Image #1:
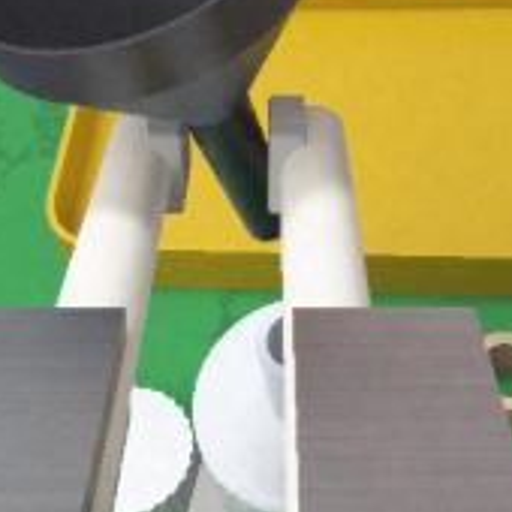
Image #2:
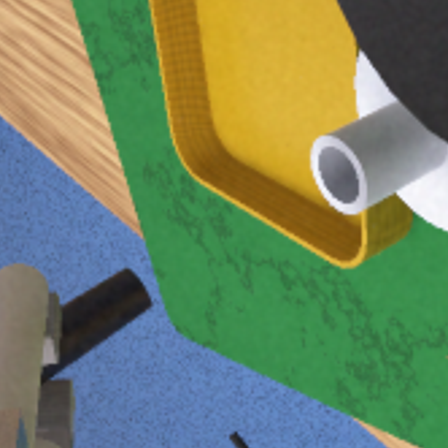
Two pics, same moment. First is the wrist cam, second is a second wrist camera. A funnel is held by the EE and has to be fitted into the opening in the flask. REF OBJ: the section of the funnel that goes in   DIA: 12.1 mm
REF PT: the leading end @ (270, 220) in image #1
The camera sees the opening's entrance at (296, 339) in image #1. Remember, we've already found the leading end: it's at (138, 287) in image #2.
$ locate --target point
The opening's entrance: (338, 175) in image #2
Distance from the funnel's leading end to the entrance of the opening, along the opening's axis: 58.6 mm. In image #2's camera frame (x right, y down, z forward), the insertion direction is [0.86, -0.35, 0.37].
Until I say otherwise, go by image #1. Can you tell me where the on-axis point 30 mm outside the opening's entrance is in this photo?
(284, 274)

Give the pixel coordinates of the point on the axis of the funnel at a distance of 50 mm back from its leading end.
(188, 49)

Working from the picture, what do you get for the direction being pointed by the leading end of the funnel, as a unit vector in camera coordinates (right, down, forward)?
[0.26, 0.62, 0.74]

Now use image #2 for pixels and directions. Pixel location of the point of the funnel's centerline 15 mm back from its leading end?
(77, 327)

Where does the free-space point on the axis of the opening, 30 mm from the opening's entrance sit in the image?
(236, 226)

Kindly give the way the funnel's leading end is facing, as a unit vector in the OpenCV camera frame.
[0.82, -0.48, 0.31]

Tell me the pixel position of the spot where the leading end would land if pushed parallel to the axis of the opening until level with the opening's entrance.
(352, 180)

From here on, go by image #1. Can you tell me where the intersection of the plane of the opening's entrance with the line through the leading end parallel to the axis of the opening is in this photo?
(297, 359)

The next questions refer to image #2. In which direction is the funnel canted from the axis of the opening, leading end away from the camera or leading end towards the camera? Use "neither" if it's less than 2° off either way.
towards

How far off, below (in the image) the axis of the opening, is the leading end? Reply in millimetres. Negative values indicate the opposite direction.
2

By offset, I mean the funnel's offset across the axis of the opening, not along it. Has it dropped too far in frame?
Yes

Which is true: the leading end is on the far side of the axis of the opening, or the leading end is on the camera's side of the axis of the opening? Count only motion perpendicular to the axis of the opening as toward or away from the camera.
camera's side

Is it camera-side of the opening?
Yes.

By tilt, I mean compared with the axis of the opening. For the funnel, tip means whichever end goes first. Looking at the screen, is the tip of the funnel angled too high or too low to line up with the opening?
Too high

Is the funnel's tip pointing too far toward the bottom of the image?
No

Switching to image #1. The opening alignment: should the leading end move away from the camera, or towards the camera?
away
